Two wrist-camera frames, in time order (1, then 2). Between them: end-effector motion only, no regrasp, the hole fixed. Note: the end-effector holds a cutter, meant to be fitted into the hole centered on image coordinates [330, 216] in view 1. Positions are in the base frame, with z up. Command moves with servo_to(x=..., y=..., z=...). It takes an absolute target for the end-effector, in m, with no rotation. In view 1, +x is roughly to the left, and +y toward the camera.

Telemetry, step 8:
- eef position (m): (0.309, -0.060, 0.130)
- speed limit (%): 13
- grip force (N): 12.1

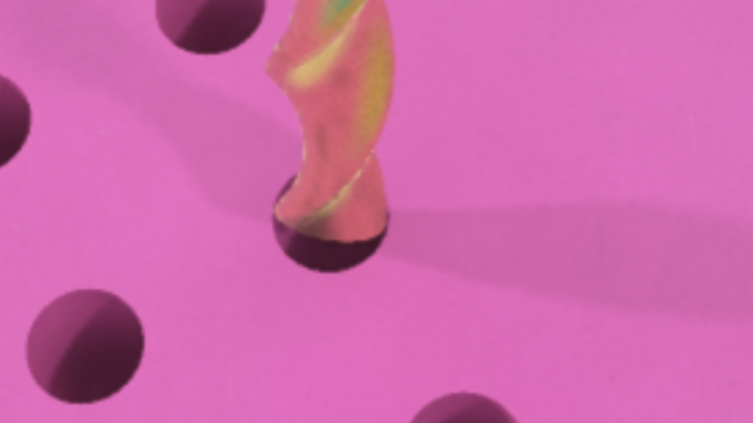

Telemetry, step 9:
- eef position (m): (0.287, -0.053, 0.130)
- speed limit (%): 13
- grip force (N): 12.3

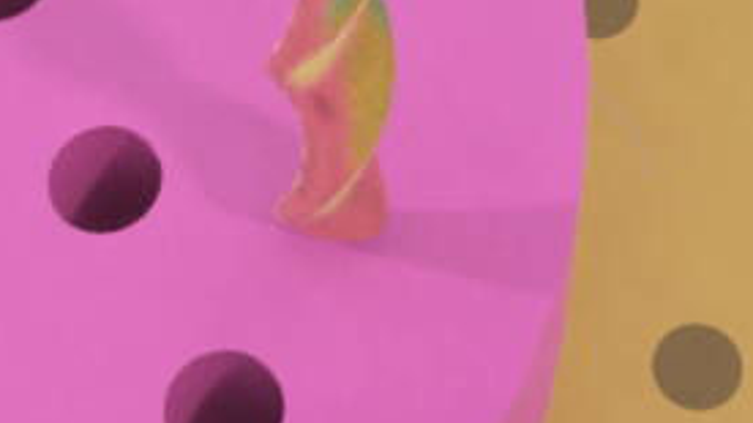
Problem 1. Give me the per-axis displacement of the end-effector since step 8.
(-0.022, 0.007, 0.000)
